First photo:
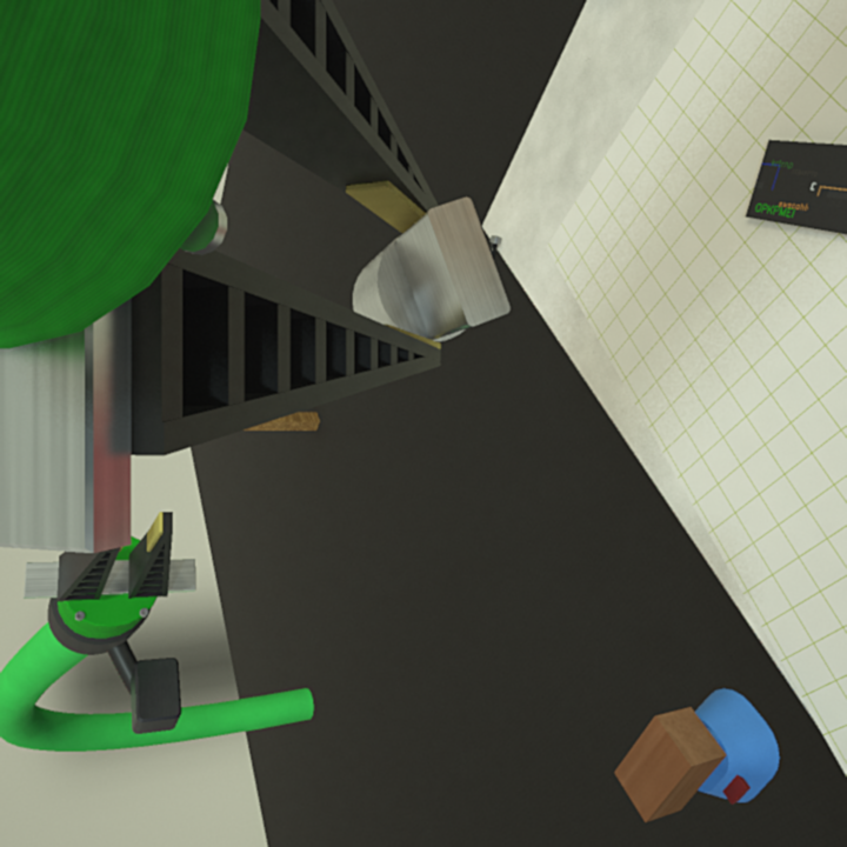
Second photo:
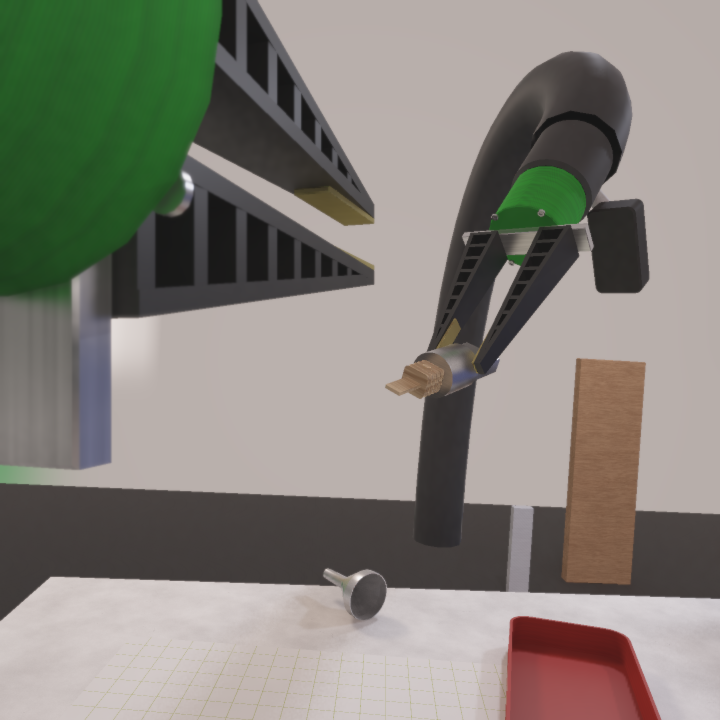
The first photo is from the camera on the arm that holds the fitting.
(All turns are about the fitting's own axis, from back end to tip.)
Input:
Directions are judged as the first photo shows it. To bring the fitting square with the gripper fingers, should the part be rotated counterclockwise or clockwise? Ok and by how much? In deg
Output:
21.7 deg clockwise
